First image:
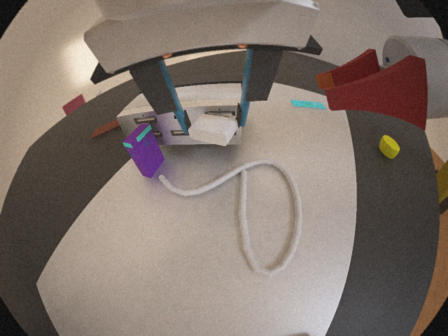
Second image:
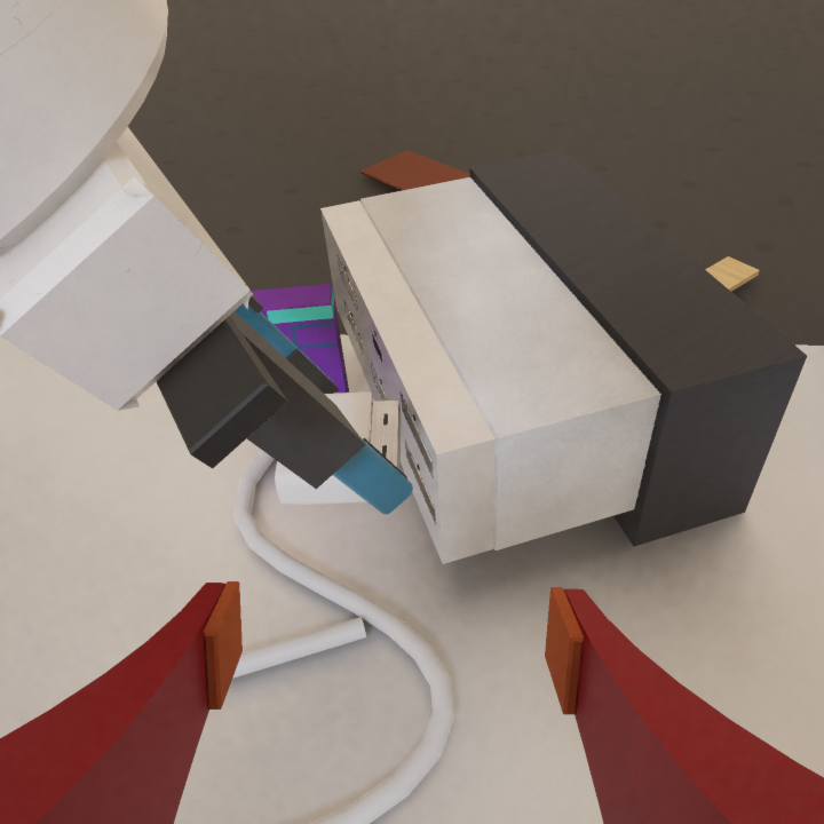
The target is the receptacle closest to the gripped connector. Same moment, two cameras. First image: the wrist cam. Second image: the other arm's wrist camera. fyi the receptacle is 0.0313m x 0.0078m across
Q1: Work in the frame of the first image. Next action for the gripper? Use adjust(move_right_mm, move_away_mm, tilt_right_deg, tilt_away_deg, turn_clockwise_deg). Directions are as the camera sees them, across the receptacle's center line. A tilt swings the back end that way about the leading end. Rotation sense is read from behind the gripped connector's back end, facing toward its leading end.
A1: adjust(-3.0, 2.1, 17, -5, 0)
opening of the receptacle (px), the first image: (220, 115)
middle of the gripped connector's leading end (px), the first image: (222, 117)
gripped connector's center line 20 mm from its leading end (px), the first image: (213, 127)
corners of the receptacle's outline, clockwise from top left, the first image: (204, 112), (235, 111), (235, 118), (205, 118)
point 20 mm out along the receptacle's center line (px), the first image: (217, 125)
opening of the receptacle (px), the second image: (416, 433)
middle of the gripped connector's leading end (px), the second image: (399, 443)
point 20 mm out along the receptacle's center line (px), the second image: (352, 450)
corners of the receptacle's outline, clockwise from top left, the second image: (400, 392), (431, 459), (432, 477), (402, 410)
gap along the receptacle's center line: 6.2 mm
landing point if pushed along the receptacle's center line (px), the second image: (419, 438)
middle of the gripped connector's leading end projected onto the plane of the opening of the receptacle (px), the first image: (223, 114)
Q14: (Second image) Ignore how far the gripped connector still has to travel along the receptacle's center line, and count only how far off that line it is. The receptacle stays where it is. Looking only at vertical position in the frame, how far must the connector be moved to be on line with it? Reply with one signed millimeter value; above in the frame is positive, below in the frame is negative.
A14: +1.6 mm
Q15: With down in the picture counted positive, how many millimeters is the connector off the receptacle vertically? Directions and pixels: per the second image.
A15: 1.6 mm
